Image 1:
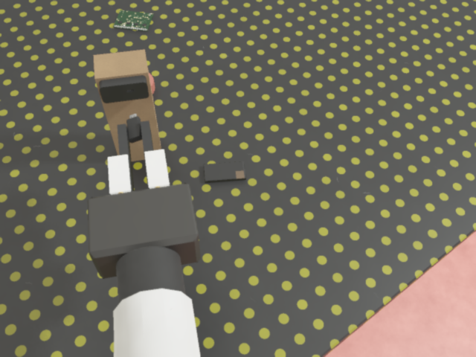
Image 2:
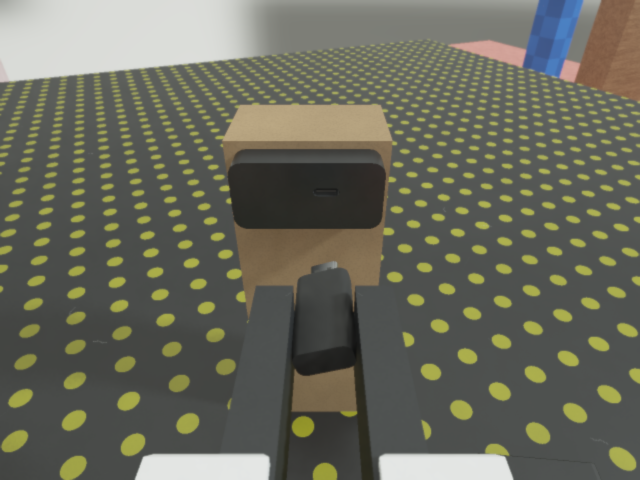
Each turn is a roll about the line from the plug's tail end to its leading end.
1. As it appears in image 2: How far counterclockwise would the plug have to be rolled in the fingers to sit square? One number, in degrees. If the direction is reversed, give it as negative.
-16

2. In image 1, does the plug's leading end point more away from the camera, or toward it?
Away

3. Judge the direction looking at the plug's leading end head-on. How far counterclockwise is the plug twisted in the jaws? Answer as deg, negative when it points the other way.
-16
